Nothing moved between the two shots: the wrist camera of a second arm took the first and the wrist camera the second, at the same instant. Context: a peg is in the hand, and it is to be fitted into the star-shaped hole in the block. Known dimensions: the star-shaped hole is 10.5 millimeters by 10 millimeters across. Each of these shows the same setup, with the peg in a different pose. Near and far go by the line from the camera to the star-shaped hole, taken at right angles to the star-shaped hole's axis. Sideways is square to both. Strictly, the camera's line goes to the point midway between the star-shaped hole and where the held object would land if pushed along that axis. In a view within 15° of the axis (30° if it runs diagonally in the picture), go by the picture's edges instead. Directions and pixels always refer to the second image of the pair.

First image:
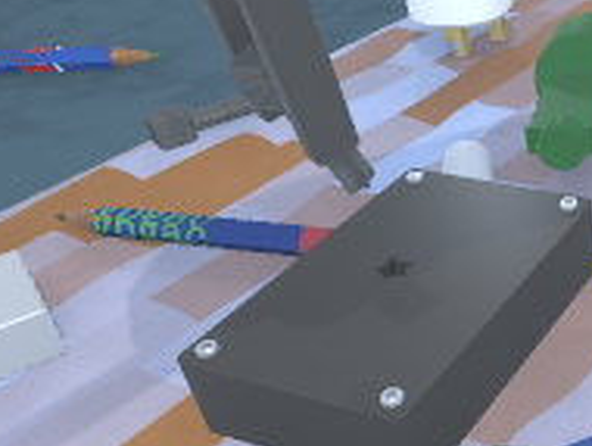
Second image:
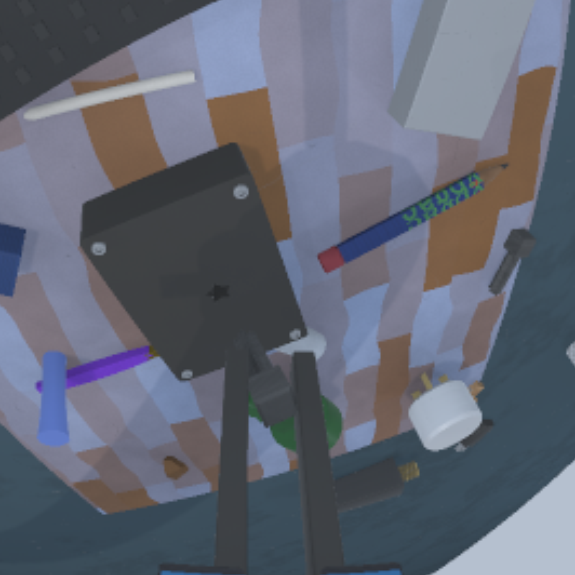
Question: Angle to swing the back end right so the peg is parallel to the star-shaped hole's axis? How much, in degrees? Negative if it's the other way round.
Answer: -4
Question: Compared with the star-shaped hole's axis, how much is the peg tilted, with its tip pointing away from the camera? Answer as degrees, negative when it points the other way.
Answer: 20
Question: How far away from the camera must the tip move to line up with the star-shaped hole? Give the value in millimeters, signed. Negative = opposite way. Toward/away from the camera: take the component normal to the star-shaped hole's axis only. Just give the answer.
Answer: -0.7

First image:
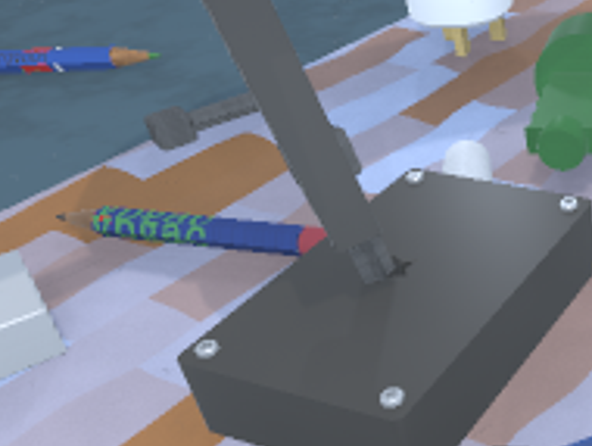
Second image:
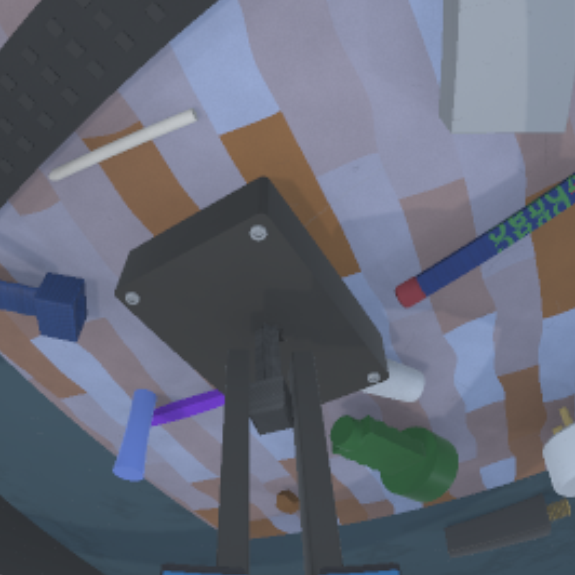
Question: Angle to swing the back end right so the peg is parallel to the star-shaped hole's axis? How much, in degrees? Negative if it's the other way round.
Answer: -3
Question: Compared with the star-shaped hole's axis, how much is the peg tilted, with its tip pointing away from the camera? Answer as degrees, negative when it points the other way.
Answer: 8
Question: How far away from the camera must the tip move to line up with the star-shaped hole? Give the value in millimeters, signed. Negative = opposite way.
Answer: 4.1

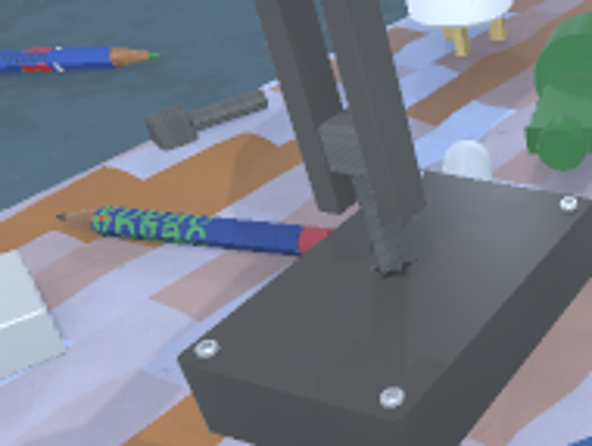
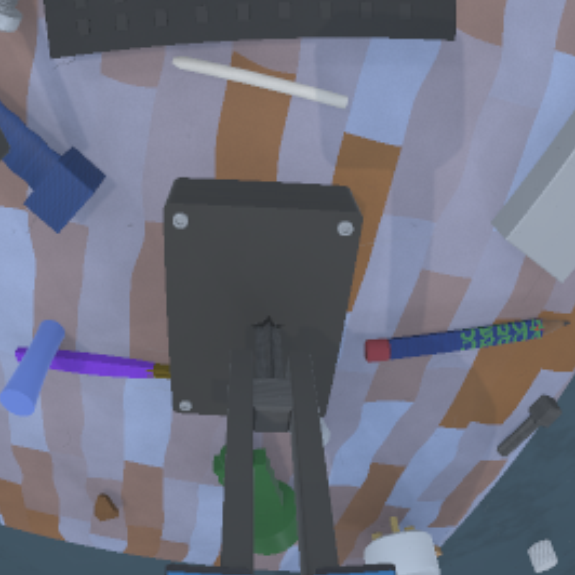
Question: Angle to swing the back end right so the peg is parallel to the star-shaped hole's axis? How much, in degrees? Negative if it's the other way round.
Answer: 0
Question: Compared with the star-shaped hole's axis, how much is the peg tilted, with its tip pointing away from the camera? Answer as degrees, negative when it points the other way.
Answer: 0
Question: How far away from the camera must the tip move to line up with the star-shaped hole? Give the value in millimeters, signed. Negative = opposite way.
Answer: 0.0

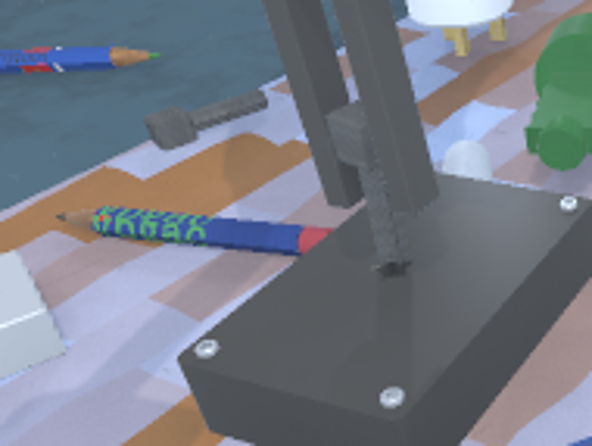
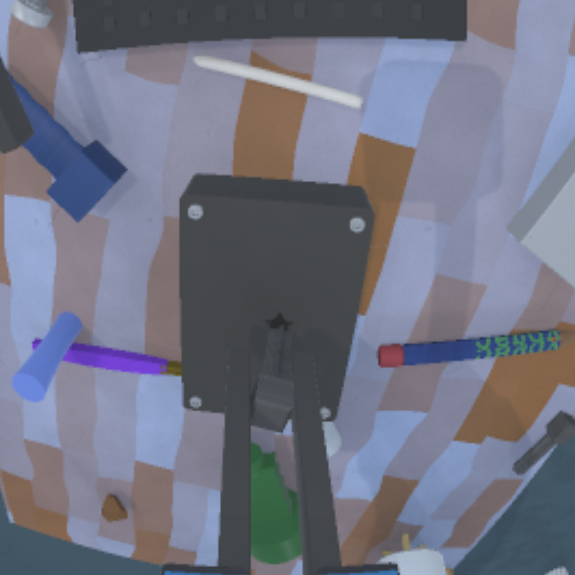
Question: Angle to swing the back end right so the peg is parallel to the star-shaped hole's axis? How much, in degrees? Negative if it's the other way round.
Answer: 3
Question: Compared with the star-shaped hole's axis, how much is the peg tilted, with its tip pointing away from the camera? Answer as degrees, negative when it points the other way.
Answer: 0
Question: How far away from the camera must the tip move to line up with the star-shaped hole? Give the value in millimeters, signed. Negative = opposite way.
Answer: -1.7

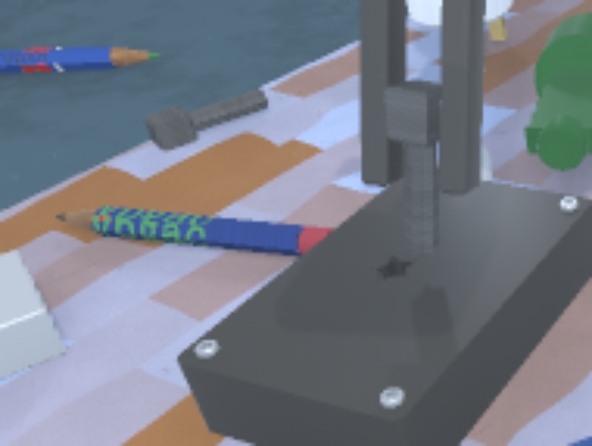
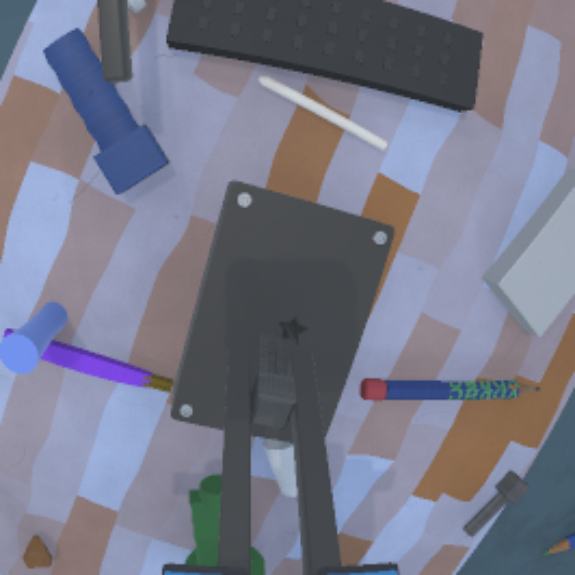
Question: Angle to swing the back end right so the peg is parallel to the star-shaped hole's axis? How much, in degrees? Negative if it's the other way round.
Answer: 11
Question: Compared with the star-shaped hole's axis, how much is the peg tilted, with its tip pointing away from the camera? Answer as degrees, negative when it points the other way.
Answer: -8

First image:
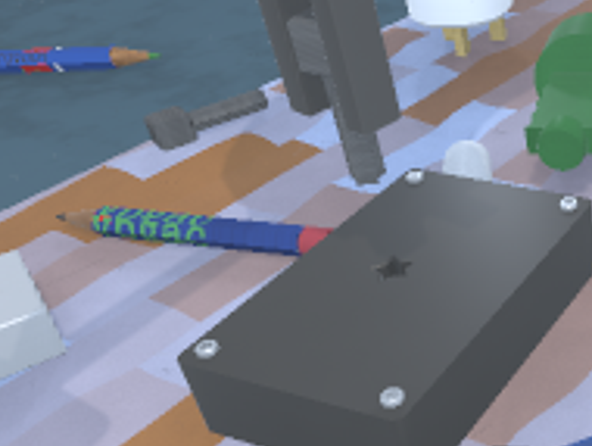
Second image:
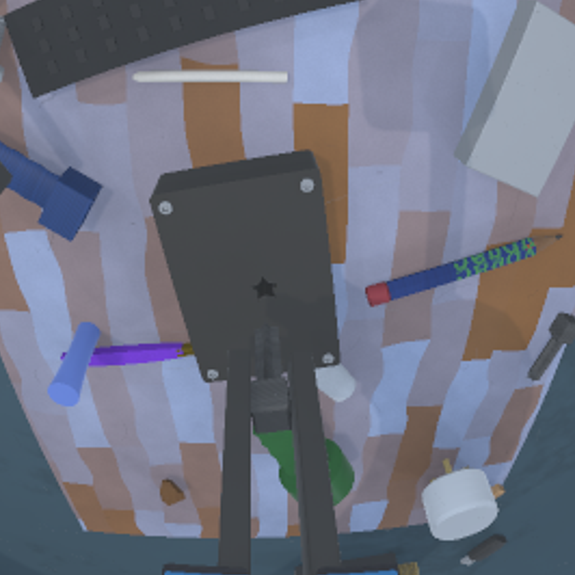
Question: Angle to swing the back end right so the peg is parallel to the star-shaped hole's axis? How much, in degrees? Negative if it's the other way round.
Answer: 0
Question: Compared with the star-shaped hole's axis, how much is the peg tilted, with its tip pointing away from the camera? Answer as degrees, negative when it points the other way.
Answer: 0
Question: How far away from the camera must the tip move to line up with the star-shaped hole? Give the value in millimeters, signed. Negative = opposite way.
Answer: 0.0
